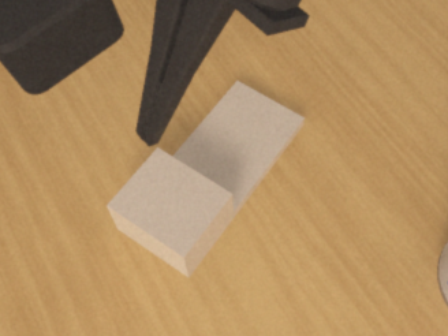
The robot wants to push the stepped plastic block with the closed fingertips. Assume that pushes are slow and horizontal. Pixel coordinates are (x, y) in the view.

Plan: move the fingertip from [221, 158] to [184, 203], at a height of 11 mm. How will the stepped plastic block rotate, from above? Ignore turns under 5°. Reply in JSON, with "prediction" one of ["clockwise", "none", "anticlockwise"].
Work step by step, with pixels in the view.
In the view, it goes mostly down.
The center of mass is at [194, 189].
The push's line passes through the center of mass.
Pushing down, through the center of mass, slides it with almost no turn.
Answer: {"prediction": "none"}
